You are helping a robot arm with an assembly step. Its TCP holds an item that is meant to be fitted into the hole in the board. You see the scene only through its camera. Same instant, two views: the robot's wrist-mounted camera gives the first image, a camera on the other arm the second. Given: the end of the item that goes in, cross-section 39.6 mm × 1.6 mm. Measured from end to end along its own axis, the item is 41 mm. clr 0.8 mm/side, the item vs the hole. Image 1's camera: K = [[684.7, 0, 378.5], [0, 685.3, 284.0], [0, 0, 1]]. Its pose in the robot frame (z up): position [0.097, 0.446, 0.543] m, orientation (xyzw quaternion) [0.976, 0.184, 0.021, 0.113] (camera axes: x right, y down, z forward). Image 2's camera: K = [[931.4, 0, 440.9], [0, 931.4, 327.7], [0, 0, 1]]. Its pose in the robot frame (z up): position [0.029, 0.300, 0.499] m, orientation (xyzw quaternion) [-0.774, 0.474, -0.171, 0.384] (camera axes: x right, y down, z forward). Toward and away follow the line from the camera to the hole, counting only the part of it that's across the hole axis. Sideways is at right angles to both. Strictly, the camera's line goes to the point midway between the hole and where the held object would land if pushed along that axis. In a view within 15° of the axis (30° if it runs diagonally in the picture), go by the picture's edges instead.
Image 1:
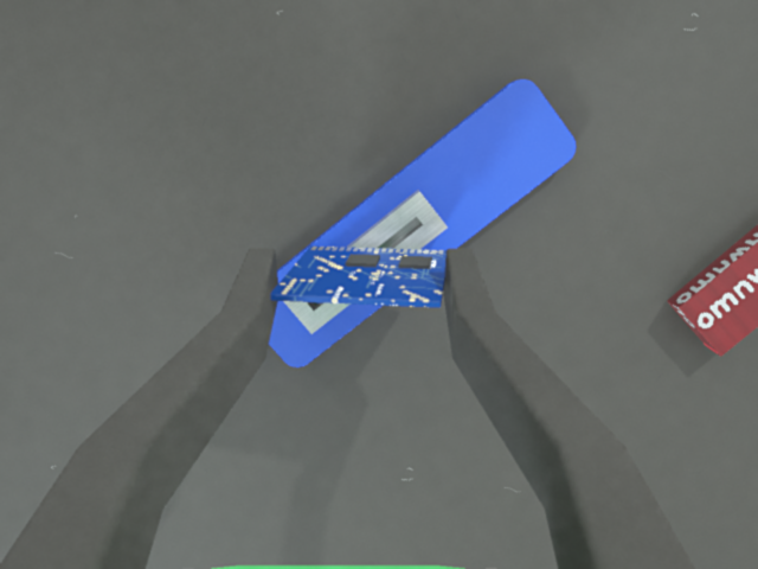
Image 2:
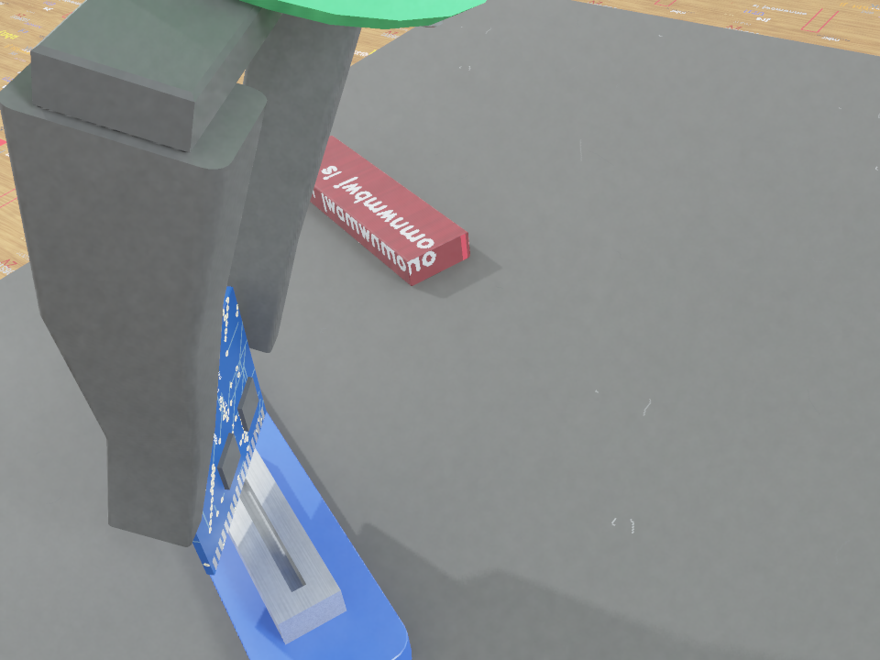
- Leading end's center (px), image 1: x=378, y=250
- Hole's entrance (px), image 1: x=364, y=264
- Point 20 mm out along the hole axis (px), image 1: x=362, y=279
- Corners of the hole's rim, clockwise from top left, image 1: x=306, y=303, x=416, y=216, x=423, y=224, x=313, y=311
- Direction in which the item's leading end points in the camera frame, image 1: [0.14, -0.33, 0.94]
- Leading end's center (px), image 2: x=238, y=488
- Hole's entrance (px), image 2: x=259, y=517
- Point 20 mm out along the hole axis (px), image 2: x=236, y=453
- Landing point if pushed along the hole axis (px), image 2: x=243, y=500
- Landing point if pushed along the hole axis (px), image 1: x=378, y=248
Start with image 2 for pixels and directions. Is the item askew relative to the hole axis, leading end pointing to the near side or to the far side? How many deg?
Far side, 10°
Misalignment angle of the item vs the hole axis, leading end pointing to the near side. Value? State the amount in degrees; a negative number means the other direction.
-10
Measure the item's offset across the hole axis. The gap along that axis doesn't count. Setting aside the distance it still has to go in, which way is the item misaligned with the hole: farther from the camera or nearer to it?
Farther
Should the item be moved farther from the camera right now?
No
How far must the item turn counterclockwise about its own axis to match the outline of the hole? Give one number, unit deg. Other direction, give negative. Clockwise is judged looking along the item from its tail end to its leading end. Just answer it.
39
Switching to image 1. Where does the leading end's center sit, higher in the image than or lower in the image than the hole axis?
Higher
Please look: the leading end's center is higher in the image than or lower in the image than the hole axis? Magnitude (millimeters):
Higher, 4.9 mm
